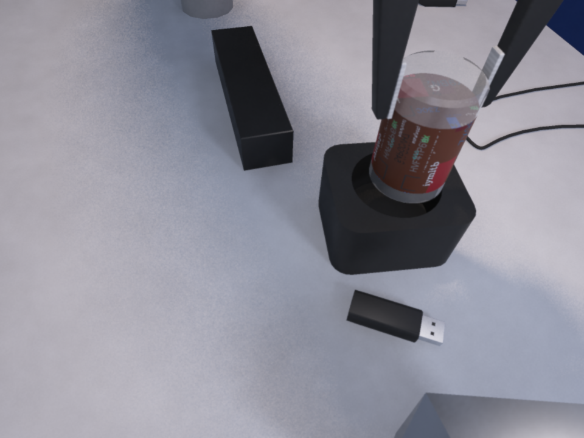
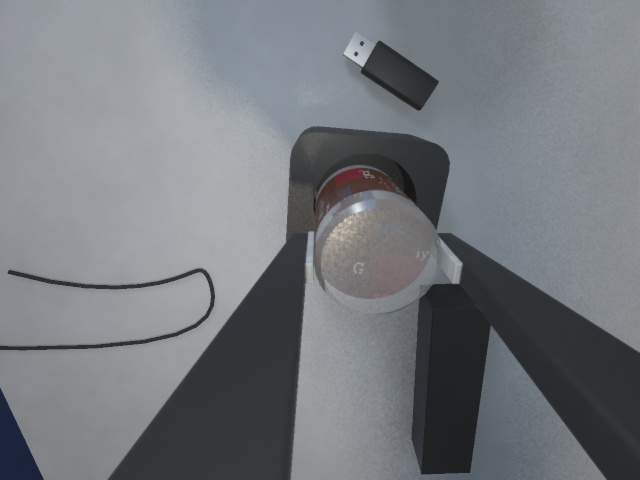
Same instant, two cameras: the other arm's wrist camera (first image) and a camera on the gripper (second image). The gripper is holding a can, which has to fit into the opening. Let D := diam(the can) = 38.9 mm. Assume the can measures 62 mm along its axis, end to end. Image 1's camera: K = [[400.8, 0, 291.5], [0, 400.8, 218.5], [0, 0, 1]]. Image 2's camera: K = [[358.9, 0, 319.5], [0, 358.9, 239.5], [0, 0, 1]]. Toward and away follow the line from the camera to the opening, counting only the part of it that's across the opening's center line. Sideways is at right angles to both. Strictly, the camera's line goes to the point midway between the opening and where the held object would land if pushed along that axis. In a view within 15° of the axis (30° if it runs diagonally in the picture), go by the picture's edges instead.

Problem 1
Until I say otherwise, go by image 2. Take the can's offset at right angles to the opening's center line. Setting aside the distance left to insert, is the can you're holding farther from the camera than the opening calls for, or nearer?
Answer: Nearer

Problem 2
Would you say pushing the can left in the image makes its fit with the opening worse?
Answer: Yes

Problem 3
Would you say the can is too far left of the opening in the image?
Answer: Yes
